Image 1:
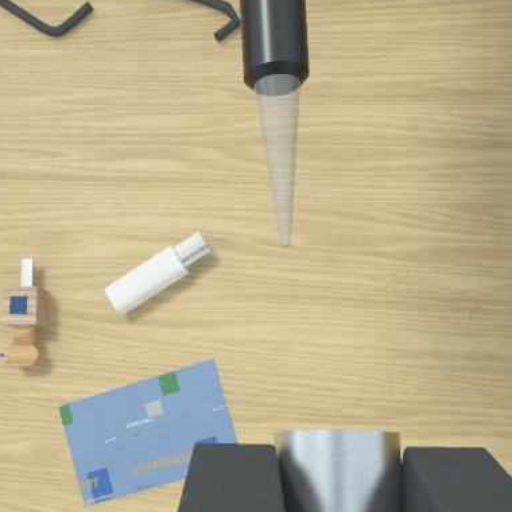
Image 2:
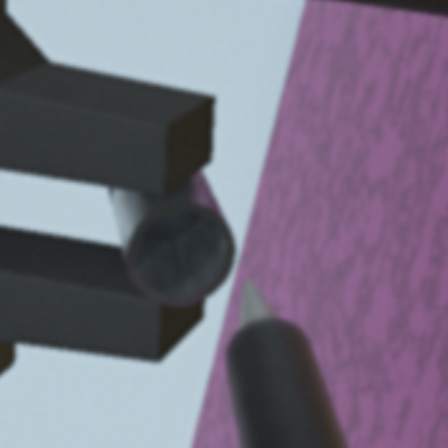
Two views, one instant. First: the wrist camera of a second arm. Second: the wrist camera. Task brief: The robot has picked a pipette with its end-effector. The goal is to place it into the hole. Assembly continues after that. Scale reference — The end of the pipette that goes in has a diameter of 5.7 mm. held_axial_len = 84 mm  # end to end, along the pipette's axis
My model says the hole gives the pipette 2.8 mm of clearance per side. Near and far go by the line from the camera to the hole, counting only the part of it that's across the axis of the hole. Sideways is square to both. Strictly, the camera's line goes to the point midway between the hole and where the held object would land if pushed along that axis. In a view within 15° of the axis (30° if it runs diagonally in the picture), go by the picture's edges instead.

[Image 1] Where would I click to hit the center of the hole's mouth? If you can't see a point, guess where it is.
(336, 433)
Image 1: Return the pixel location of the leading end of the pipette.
(285, 246)
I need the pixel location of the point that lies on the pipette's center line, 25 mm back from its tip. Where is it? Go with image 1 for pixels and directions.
(274, 43)
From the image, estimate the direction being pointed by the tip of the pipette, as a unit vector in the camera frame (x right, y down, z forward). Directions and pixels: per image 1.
[0.05, 1.00, -0.01]
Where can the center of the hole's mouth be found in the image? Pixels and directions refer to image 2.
(181, 254)
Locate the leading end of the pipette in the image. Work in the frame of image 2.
(248, 285)
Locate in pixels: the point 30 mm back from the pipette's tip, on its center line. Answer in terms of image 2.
(279, 399)
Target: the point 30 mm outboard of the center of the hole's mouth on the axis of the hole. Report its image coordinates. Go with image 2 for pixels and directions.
(219, 360)
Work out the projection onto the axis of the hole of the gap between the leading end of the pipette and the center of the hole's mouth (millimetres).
22.9 mm
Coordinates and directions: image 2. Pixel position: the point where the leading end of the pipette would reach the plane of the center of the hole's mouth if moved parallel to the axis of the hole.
(215, 213)
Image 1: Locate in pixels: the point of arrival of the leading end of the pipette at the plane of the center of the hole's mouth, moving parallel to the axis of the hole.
(285, 434)
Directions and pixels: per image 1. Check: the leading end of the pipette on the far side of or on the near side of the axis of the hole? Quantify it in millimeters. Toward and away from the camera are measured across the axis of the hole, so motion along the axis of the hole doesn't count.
Far side, 3.3 mm
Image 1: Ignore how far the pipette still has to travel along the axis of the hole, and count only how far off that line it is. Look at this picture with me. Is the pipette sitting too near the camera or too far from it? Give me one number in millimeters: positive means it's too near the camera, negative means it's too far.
-3.3 mm
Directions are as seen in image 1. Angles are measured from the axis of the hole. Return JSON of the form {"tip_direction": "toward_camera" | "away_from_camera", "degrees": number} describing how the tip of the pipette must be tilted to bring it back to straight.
{"tip_direction": "toward_camera", "degrees": 6}
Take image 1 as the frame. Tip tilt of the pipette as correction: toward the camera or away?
As correction, the tip should be tilted 6° toward the camera.
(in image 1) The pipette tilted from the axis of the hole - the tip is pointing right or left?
Right
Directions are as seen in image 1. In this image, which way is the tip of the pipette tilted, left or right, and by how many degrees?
Right, 3 degrees
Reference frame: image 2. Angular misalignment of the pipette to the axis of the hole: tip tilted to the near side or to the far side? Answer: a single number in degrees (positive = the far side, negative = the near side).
+6
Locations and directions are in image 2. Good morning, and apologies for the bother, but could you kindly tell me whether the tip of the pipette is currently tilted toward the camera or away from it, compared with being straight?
Away
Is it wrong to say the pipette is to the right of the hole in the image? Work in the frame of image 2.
No
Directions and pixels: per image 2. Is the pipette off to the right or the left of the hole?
It's off to the right.
